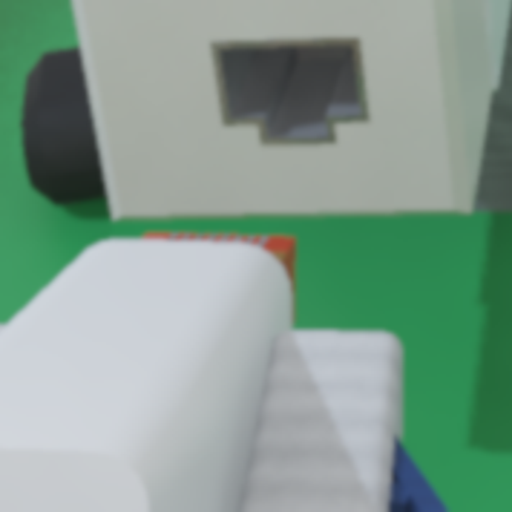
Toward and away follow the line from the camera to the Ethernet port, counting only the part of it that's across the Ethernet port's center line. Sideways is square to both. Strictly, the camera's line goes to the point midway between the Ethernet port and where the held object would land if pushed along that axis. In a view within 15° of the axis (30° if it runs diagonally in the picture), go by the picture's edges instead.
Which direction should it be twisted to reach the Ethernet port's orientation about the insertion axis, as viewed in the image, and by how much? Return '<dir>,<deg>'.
counterclockwise,5
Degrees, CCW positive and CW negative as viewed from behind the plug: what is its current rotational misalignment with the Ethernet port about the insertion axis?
-5°
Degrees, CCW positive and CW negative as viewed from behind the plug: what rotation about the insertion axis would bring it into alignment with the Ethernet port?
5°
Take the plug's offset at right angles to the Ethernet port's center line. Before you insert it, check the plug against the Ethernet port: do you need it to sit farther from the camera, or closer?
Closer
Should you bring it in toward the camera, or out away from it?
In toward the camera
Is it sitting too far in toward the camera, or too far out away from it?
Too far out away from it
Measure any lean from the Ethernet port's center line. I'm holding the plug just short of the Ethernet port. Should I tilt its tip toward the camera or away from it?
Toward the camera.
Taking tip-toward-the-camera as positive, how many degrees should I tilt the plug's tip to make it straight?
20 degrees
